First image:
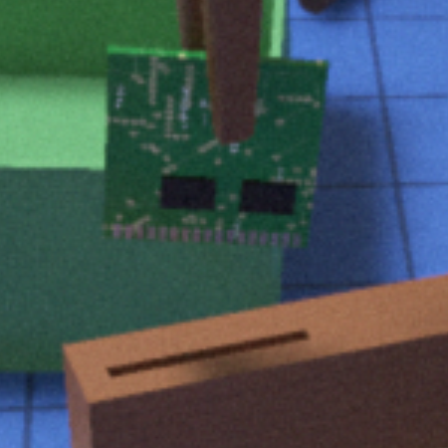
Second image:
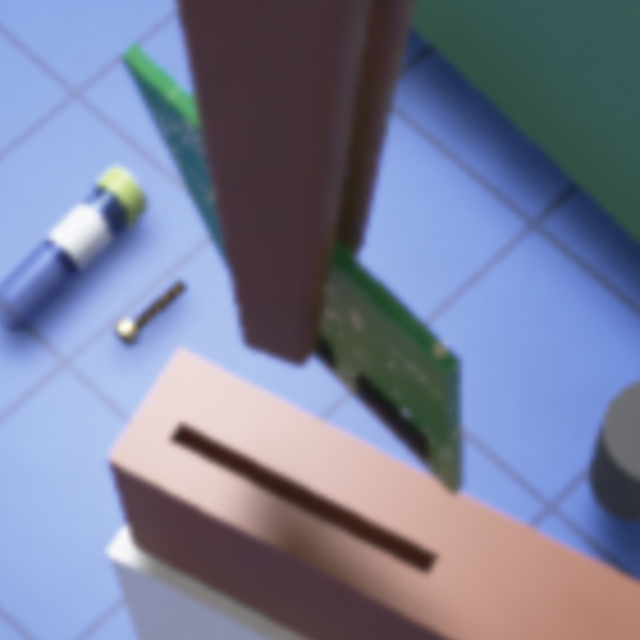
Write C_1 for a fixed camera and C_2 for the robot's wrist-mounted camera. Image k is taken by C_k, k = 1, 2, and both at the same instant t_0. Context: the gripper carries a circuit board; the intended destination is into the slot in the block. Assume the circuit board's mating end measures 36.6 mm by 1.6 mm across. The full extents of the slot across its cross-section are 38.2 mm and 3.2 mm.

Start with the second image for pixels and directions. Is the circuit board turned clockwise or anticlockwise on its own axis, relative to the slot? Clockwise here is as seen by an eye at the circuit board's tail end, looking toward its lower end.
clockwise
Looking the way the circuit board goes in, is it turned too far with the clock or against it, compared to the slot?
With it
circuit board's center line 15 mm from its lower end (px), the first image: [209, 184]
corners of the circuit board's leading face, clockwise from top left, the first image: [103, 231], [306, 242], [306, 248], [102, 238]
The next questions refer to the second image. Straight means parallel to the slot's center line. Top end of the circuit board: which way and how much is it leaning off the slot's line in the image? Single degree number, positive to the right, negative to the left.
-7°
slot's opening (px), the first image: [209, 353]
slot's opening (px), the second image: [302, 497]
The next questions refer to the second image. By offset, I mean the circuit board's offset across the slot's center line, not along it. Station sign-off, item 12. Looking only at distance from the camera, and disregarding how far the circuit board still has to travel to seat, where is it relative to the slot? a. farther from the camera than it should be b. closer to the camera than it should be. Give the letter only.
a
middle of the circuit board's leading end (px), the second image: [345, 380]
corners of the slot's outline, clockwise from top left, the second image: [180, 420], [439, 555], [428, 575], [167, 440]
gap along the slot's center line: 20.5 mm
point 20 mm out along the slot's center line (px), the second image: [304, 419]
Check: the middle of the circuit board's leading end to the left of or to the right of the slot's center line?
right
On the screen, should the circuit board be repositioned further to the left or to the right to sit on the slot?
It should be repositioned further to the left.
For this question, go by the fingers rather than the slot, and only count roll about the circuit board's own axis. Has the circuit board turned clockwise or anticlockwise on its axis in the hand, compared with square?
clockwise
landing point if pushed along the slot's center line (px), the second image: [337, 464]
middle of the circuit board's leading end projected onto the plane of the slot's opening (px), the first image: [208, 332]
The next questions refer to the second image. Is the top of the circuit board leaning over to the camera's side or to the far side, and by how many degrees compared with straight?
To the camera's side, 15 degrees.
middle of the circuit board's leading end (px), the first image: [205, 240]
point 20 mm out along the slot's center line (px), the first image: [206, 262]
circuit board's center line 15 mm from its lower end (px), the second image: [331, 337]
